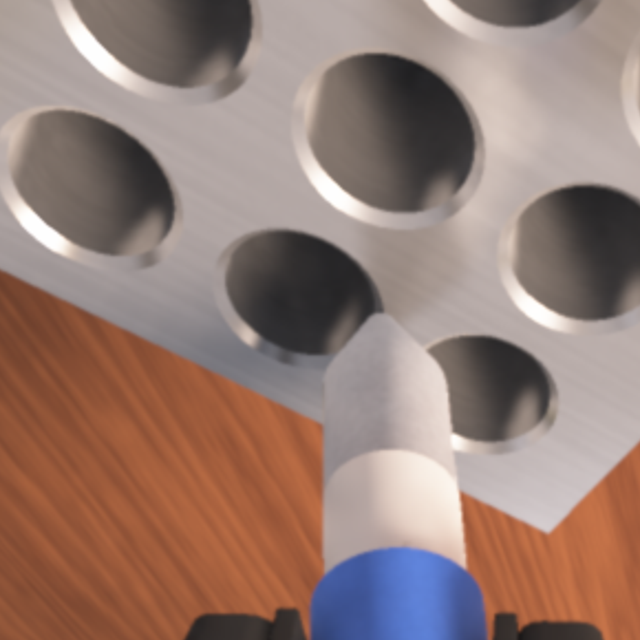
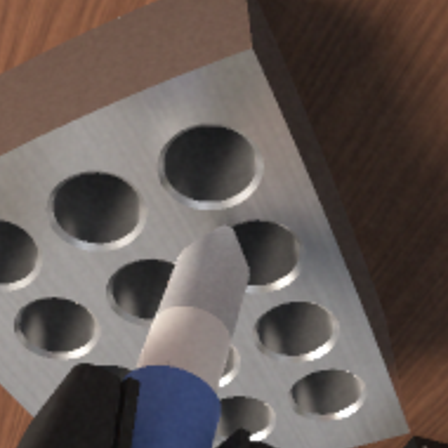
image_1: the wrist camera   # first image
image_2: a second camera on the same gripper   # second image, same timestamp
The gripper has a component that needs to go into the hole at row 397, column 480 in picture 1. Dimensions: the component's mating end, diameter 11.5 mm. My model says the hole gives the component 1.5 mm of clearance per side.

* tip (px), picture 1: (381, 326)
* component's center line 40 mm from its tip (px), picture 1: (399, 624)
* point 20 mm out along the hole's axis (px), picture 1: (457, 545)
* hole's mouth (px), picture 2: (210, 168)
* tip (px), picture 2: (225, 232)
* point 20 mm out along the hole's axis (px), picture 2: (211, 246)
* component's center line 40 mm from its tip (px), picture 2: (167, 410)
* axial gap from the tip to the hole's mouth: 0.5 mm
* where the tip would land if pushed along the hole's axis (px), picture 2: (225, 230)
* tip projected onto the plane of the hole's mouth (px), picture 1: (381, 322)
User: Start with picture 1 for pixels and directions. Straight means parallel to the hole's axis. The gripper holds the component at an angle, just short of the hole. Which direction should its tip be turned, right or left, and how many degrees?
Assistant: Right, 9.5 degrees
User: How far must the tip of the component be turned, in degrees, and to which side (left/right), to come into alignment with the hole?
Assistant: 9.5 degrees, right
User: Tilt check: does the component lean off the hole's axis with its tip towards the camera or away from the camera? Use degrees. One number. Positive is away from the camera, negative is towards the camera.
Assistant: 8.3
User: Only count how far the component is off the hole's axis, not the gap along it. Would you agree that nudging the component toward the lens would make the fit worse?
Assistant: Yes
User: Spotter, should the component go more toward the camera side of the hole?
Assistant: No
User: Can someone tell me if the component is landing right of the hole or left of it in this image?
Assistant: It's landing left of it.
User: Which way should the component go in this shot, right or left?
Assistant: It should go right.
